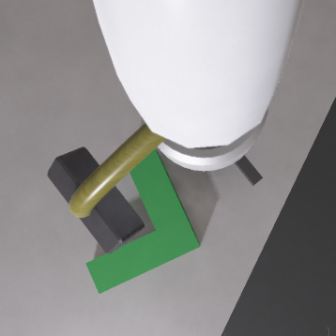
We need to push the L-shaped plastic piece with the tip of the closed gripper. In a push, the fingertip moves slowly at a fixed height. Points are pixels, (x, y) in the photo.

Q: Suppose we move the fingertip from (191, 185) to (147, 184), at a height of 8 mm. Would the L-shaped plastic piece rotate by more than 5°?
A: Yes
